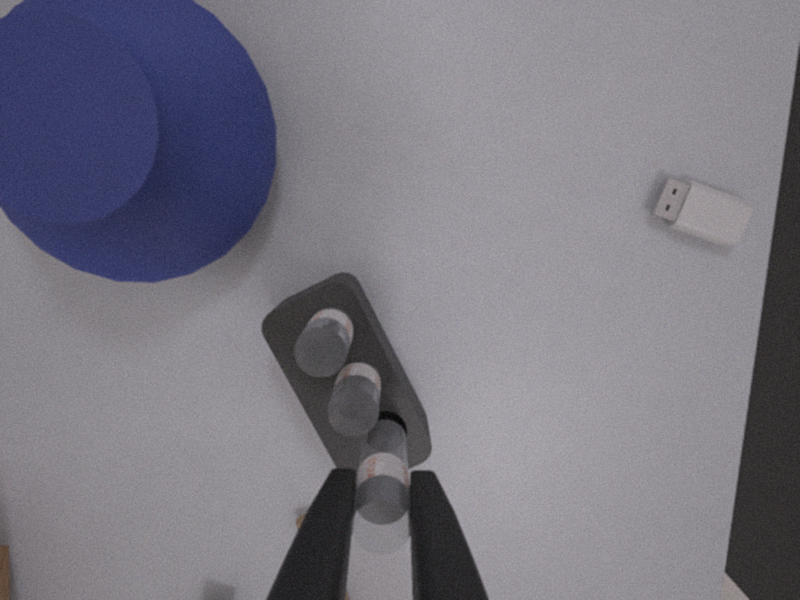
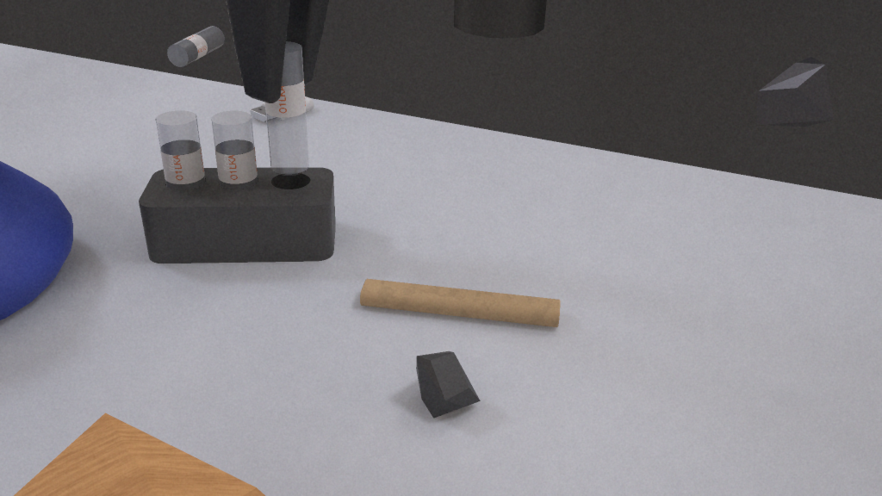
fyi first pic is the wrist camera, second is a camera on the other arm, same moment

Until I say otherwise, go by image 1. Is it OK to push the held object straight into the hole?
Yes. It's lined up and straight, so guide it straight in.
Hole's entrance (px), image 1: (385, 431)
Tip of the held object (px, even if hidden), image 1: (384, 439)
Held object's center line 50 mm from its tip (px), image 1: (381, 527)
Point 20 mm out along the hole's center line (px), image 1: (384, 458)
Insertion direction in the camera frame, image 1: [-0.01, -0.19, 0.98]
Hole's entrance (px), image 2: (290, 180)
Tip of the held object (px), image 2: (290, 168)
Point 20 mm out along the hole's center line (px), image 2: (287, 135)
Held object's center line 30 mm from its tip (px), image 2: (284, 98)
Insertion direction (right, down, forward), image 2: [-0.03, 0.86, 0.51]
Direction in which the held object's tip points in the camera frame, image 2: [-0.03, 0.86, 0.51]
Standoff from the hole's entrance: 5.8 mm
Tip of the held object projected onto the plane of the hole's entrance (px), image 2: (291, 181)
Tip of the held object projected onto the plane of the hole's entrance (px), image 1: (384, 432)
